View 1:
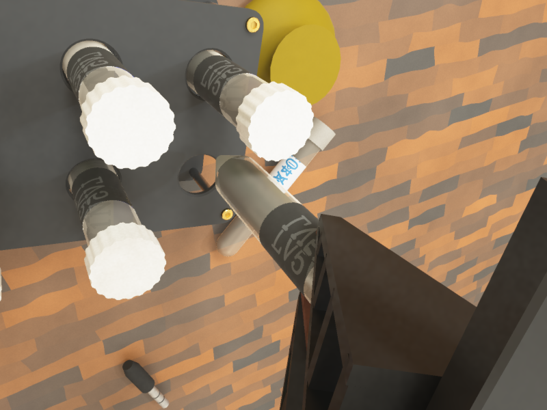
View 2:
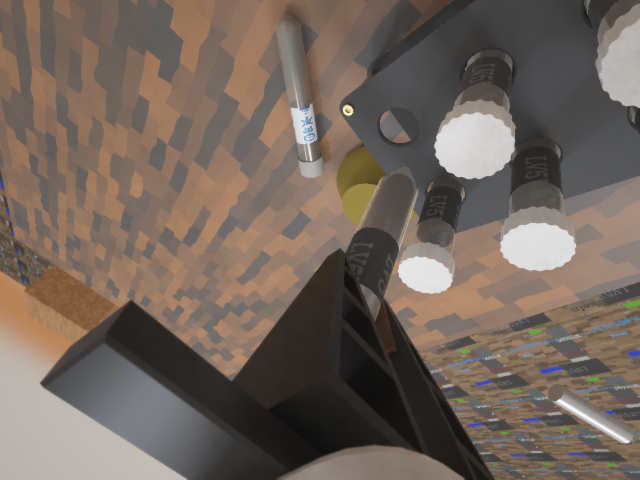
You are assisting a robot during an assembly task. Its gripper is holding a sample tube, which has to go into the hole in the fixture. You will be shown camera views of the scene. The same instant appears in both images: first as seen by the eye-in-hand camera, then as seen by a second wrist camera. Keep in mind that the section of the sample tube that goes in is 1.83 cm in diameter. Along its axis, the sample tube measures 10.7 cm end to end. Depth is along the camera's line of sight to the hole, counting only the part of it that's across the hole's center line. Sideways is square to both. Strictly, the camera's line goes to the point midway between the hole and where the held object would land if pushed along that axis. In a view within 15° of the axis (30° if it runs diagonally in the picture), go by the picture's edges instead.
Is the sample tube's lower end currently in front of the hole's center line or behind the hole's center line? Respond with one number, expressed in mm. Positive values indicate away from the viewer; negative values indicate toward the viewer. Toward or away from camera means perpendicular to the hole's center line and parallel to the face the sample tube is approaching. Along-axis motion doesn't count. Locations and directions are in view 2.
9
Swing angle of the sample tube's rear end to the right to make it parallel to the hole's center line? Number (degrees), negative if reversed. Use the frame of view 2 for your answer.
0
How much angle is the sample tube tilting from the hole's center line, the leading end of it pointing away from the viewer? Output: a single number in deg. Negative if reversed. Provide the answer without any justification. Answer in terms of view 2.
0
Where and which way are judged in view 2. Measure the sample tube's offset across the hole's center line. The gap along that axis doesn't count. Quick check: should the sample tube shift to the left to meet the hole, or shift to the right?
It should shift to the left.
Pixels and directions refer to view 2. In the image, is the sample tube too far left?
No
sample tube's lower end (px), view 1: (221, 160)
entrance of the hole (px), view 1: (200, 175)
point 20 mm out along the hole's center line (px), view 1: (217, 196)
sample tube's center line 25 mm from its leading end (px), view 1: (247, 188)
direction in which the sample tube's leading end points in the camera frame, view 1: [-0.46, -0.47, 0.75]
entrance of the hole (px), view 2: (397, 127)
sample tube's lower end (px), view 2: (405, 170)
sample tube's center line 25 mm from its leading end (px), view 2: (392, 201)
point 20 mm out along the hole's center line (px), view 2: (387, 148)
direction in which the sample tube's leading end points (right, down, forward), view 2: [0.37, -0.66, 0.66]
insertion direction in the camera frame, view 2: [0.37, -0.66, 0.66]
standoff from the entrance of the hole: 17 mm
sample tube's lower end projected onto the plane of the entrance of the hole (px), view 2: (412, 152)
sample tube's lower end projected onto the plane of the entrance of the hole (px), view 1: (205, 144)
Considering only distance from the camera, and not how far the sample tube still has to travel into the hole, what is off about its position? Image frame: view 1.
It is too close to the camera
